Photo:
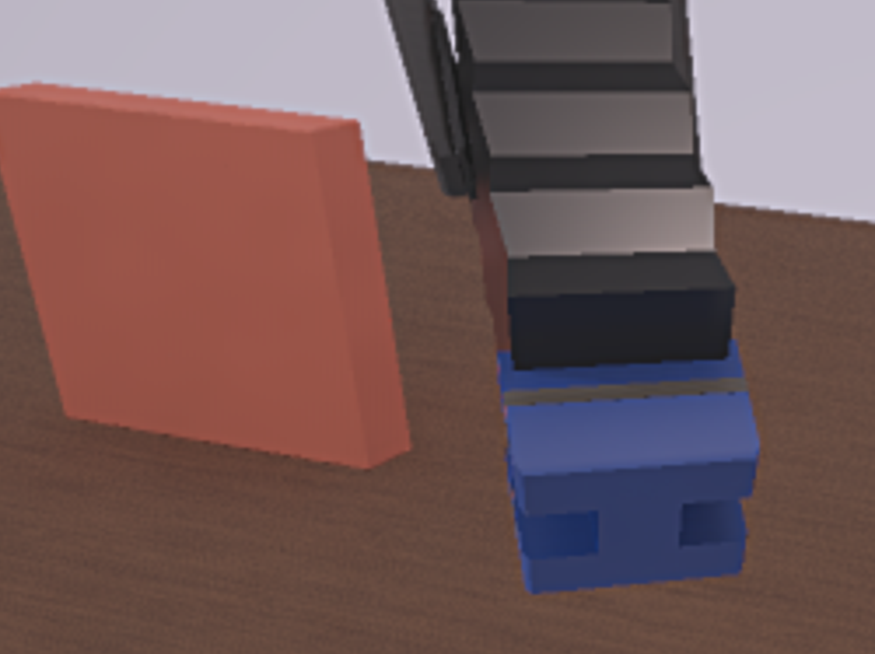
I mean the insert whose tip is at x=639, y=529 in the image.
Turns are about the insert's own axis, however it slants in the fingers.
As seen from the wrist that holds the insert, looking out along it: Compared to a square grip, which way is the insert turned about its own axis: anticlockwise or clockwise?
Anticlockwise
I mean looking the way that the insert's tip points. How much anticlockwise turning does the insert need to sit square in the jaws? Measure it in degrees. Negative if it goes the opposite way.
-6.9
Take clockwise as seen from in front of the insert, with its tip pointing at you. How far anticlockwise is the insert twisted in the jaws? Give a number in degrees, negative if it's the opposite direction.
-6.9
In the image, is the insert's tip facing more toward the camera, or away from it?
Toward
